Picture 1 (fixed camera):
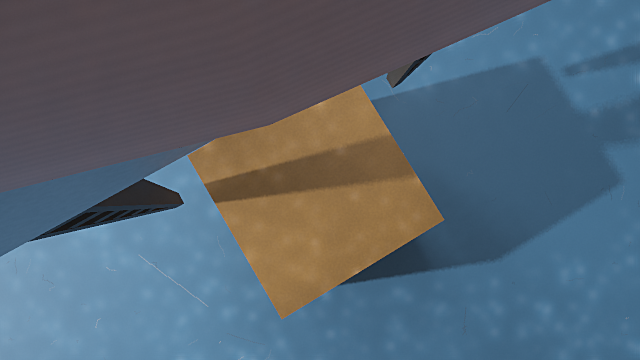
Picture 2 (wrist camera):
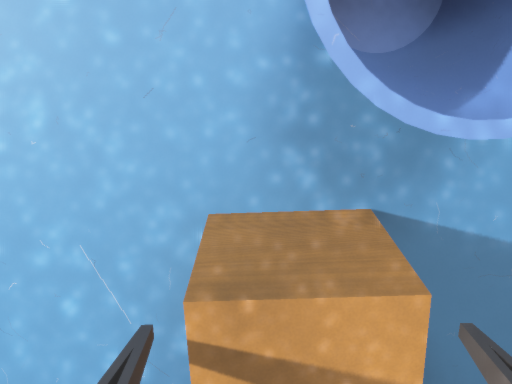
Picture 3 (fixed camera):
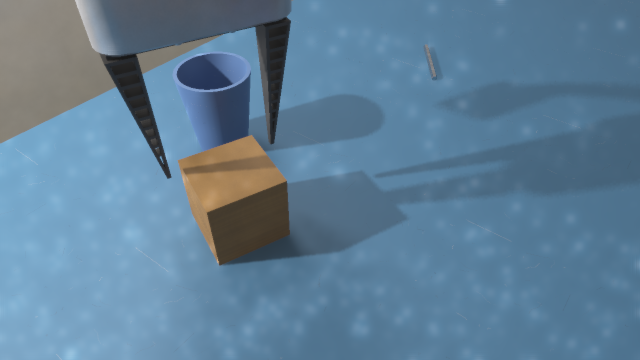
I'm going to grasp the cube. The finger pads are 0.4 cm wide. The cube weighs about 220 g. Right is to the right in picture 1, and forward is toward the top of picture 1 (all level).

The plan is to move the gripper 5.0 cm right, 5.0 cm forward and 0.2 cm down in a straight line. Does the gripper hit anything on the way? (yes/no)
yes
